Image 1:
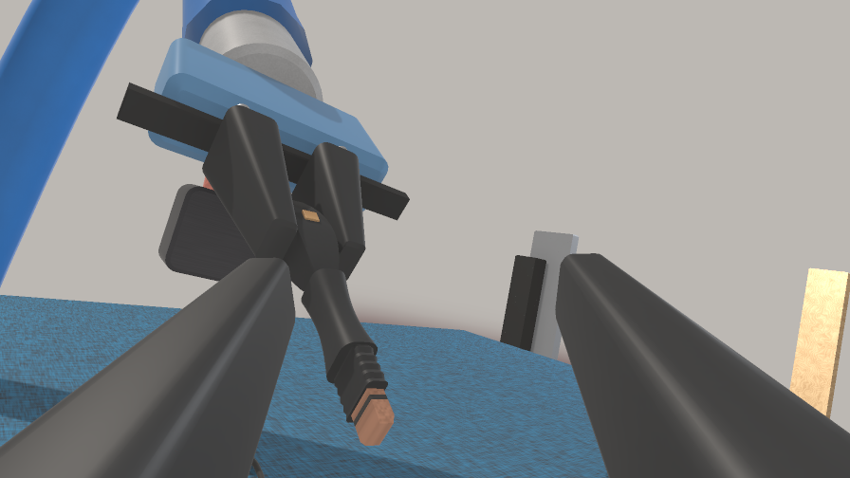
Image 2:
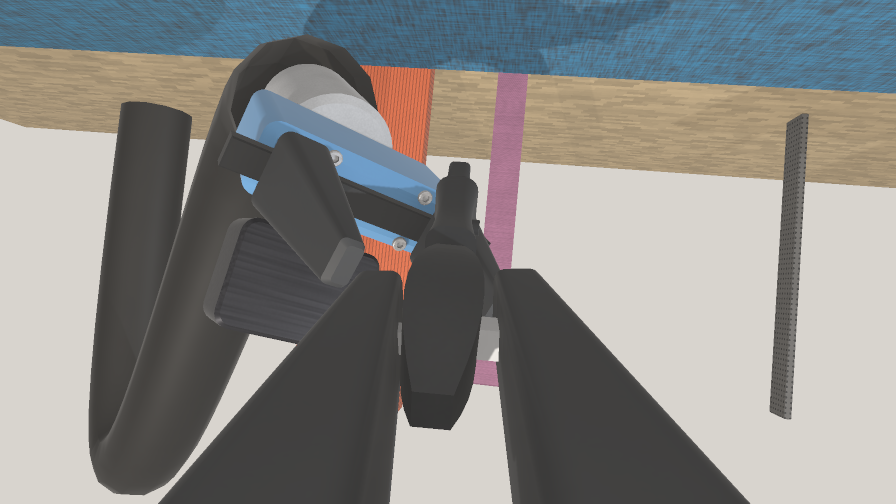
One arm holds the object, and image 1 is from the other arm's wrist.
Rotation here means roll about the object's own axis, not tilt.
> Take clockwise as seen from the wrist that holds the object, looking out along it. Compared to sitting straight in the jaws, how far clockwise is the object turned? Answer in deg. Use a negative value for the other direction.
5
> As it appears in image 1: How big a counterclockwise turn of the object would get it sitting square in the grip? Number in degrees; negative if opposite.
-5
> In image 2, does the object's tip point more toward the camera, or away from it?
away
